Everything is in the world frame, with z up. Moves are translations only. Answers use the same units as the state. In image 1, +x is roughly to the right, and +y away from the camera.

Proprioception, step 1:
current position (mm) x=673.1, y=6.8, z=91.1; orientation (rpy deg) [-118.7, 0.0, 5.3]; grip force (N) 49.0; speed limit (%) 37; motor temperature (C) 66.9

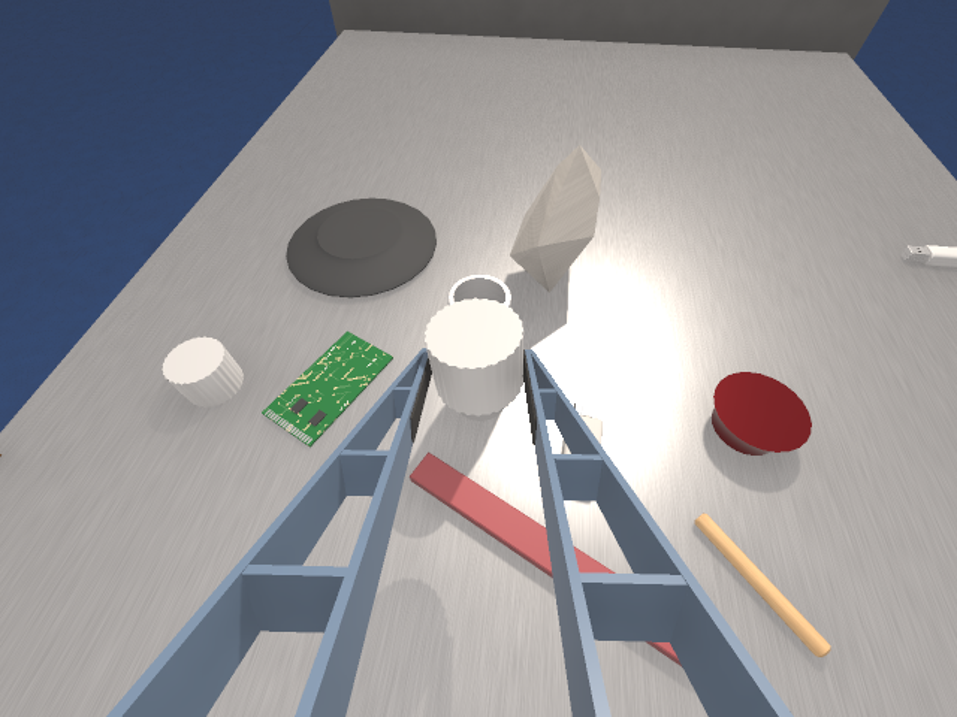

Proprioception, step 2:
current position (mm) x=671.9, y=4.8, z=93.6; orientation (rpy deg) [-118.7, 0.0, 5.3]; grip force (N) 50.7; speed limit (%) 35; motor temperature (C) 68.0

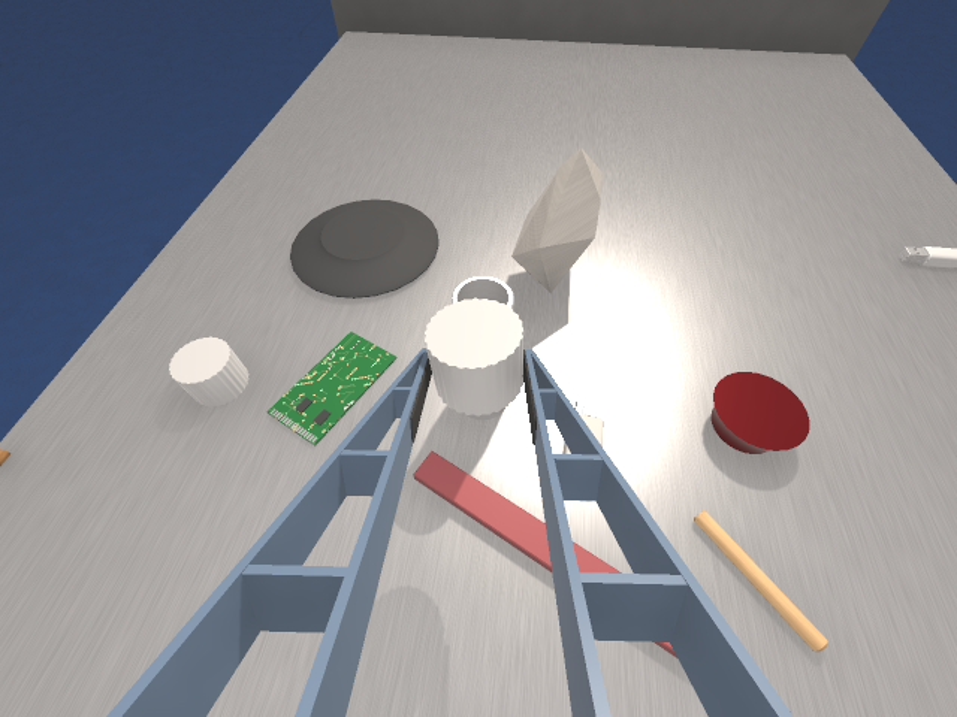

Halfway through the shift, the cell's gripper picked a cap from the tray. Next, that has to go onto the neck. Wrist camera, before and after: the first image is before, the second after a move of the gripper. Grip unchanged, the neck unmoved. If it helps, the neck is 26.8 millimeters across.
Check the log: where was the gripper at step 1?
x=673.1, y=6.8, z=91.1

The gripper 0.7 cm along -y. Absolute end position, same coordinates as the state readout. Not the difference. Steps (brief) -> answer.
Now at x=671.9, y=4.8, z=93.6
Move by x=0.0, y=-7.0, z=0.0
x: 671.9 + 0.0 = 671.9
y: 4.8 - 7.0 = -2.2
z: 93.6 + 0.0 = 93.6
So: x=671.9, y=-2.2, z=93.6
